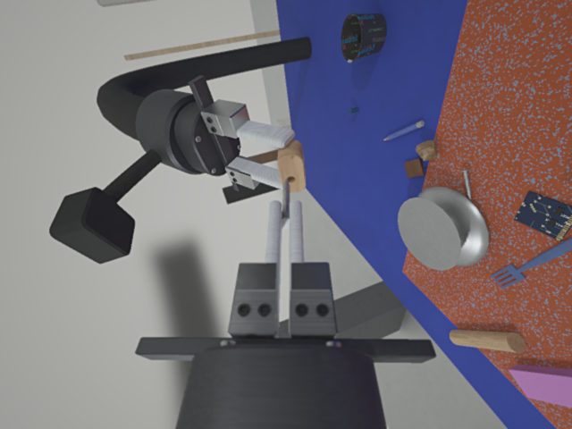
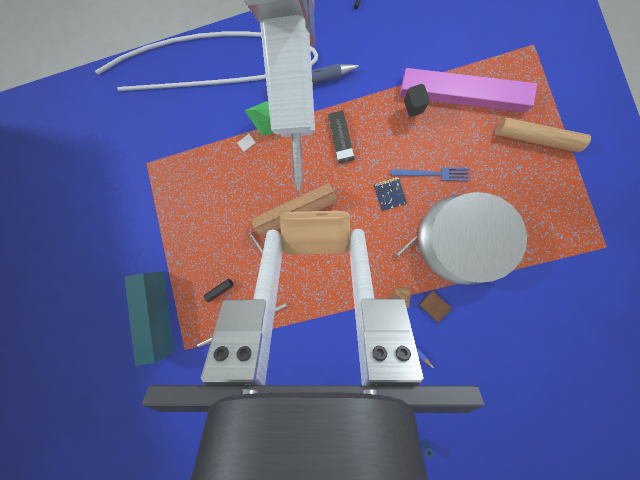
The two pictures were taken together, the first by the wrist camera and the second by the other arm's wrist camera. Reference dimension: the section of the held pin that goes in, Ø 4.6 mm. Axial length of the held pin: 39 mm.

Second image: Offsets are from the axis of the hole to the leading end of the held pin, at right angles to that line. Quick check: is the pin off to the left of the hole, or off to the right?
It's off to the left.

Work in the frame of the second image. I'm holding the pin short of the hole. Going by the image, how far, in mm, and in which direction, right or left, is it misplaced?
11 mm, left
